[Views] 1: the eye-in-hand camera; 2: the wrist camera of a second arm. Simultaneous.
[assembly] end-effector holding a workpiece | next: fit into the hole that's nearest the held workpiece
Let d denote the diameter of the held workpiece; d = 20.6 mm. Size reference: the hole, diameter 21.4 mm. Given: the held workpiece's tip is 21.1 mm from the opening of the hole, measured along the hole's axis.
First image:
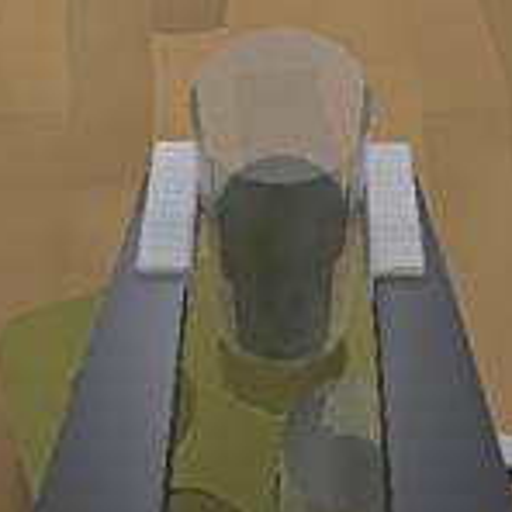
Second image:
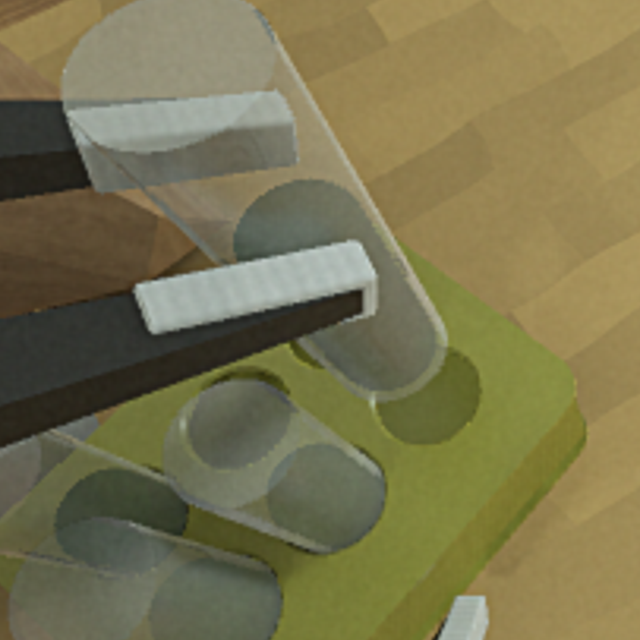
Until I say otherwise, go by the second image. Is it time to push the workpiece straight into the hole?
Yes. It's lined up and straight, so guide it straight in.
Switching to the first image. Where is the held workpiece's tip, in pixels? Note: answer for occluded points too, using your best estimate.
(282, 312)
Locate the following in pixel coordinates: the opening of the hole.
(282, 355)
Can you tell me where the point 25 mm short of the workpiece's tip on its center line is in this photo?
(281, 247)
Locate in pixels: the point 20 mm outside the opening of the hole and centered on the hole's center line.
(283, 315)
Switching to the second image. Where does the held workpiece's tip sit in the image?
(391, 349)
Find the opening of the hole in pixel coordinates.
(426, 394)
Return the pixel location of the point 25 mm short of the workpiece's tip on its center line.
(334, 277)
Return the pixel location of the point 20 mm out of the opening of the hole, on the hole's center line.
(393, 353)
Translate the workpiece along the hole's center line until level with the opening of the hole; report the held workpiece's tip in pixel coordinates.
(425, 393)
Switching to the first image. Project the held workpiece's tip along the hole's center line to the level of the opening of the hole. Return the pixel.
(281, 355)
